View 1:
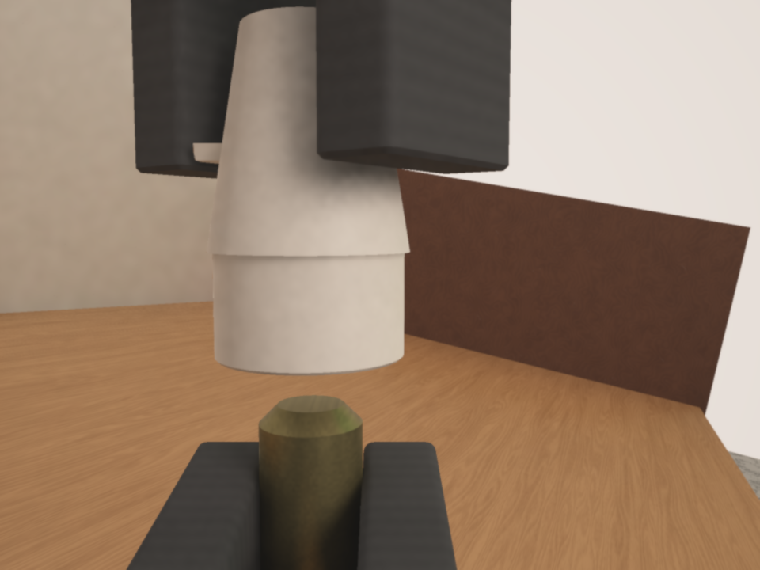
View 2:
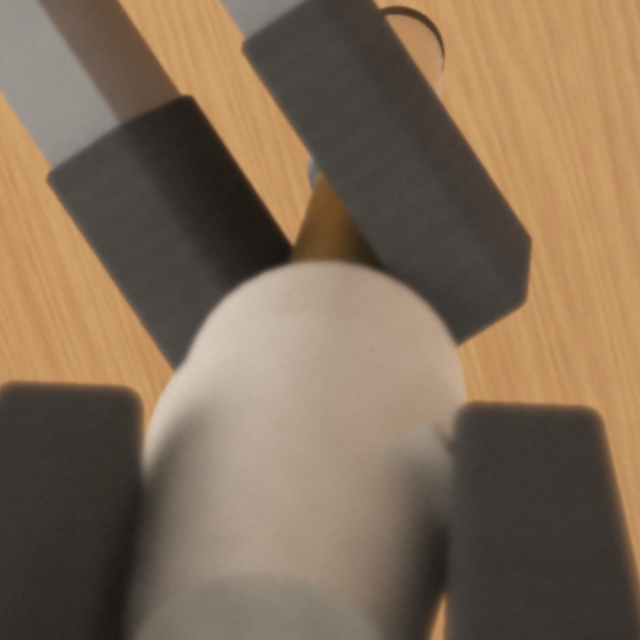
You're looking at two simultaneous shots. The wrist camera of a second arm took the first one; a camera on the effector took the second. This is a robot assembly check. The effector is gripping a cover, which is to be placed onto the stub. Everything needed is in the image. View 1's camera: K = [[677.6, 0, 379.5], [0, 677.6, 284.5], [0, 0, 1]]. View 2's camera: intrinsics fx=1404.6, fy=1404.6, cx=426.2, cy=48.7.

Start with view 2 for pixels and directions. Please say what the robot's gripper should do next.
It's lined up and straight, so push it straight on.
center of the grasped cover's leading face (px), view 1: (310, 355)
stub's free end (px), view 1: (310, 403)
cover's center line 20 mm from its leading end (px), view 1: (308, 167)
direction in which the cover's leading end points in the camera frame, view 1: [0.00, 1.00, 0.08]
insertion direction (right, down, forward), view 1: [0.00, 1.00, 0.08]
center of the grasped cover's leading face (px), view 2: (325, 393)
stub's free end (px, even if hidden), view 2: (332, 363)
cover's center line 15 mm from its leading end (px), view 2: (303, 499)
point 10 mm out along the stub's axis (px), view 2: (319, 423)
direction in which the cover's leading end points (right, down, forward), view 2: [0.02, -0.20, 0.98]
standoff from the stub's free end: 5 mm
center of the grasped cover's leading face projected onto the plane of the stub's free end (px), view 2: (332, 363)
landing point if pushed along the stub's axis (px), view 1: (310, 403)
